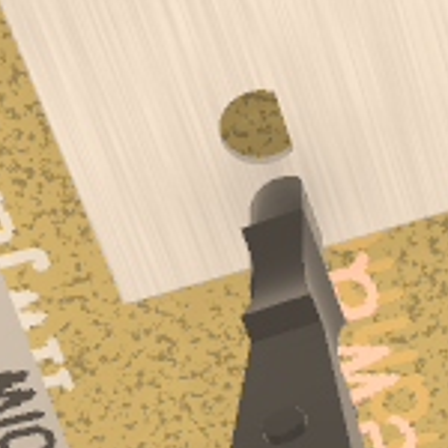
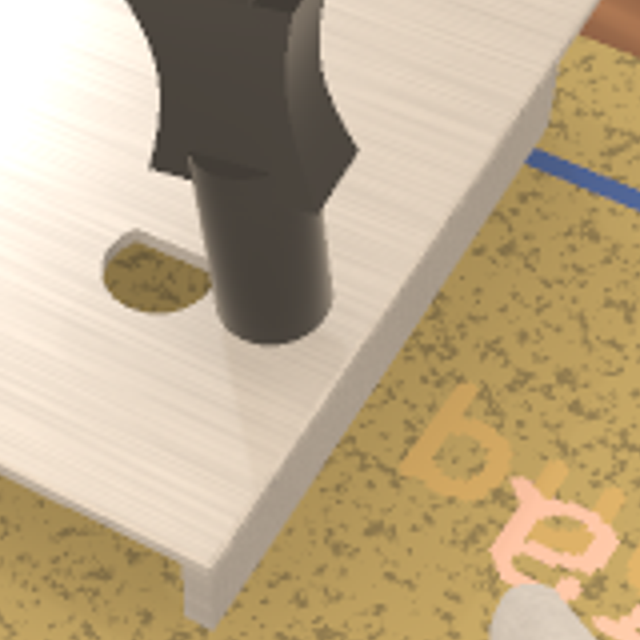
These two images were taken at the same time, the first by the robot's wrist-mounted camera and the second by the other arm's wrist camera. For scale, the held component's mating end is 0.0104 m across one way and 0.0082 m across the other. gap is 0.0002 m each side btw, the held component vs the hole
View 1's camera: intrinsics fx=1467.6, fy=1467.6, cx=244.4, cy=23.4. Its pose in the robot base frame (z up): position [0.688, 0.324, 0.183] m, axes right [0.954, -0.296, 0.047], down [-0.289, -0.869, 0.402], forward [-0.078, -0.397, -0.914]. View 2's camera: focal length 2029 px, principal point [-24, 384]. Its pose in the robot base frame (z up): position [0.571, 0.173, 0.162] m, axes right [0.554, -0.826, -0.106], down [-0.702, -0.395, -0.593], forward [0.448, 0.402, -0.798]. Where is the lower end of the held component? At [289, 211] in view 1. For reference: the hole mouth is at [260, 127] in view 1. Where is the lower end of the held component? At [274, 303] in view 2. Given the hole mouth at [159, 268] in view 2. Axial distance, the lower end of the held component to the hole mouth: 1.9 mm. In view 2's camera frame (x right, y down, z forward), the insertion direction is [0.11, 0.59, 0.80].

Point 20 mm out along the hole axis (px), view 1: [270, 209]
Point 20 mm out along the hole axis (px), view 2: [151, 116]
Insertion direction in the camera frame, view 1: [-0.05, -0.40, 0.91]
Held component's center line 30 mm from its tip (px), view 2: [235, 48]
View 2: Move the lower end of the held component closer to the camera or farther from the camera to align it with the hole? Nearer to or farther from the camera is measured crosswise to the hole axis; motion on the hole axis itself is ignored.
Farther
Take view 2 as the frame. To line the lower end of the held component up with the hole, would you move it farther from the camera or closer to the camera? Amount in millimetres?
Farther, 5.9 mm
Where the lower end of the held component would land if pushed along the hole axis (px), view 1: [288, 204]
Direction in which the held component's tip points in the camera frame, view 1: [0.00, -0.30, 0.96]
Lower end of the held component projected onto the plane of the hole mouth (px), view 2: [274, 316]
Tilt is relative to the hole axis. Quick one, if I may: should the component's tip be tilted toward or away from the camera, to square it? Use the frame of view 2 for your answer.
Away
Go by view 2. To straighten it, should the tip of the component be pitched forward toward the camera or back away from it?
The tip should be pitched back away from the camera.
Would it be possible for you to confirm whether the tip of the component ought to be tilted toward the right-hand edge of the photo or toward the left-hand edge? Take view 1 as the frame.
It ought to be tilted toward the left-hand edge.
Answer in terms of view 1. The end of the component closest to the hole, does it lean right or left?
It leans right.
